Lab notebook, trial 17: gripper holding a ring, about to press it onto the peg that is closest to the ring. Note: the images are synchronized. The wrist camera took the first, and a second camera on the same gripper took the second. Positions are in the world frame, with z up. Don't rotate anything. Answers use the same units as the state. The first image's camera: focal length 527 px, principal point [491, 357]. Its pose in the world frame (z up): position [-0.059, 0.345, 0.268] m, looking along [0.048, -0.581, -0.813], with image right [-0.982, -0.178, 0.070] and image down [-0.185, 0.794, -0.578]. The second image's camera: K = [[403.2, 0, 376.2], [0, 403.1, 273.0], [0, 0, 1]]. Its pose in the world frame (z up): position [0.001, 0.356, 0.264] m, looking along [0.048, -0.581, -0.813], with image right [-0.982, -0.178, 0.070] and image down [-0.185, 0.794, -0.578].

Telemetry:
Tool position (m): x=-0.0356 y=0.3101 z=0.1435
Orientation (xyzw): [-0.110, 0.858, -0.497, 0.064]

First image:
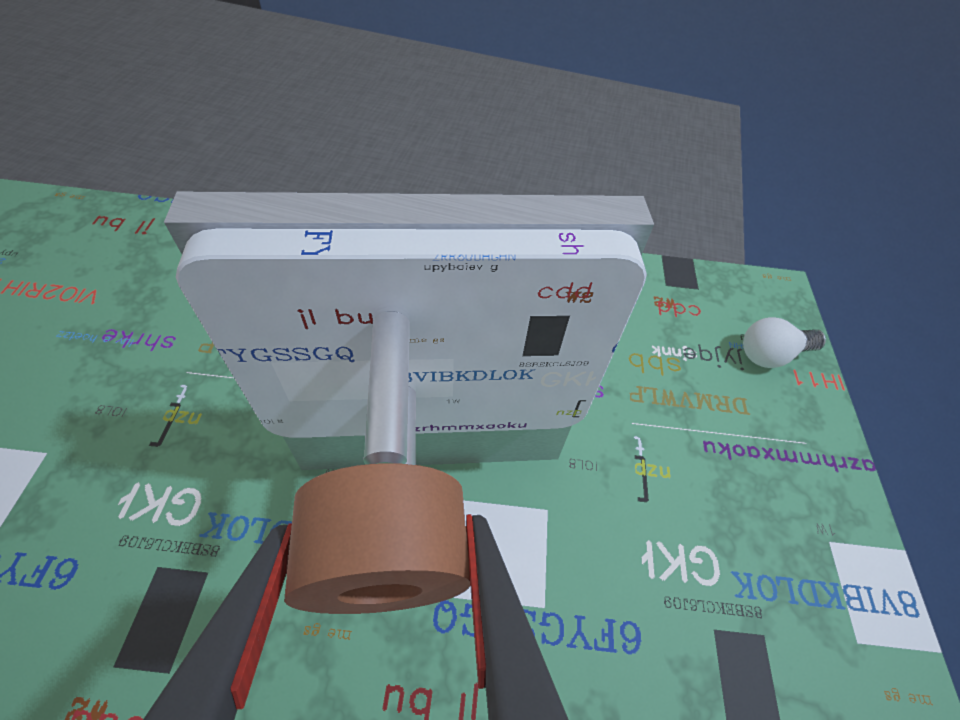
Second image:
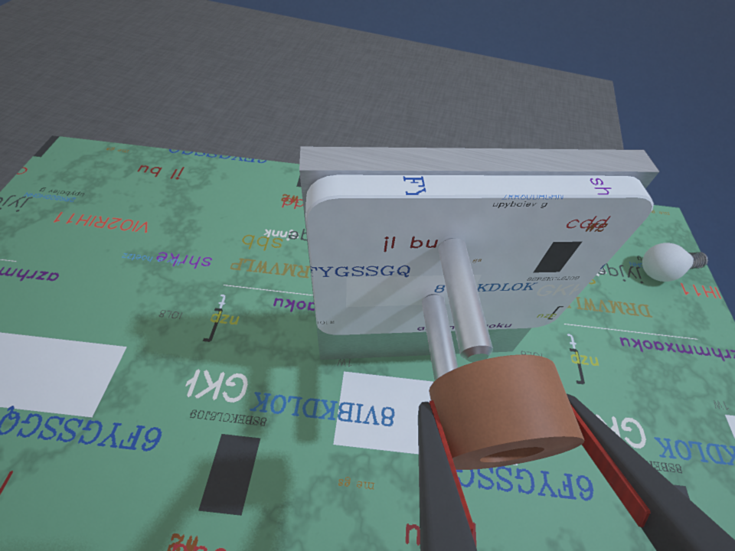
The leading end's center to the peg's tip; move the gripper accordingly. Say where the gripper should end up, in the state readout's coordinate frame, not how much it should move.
x=-0.0330 y=0.3003 z=0.1374
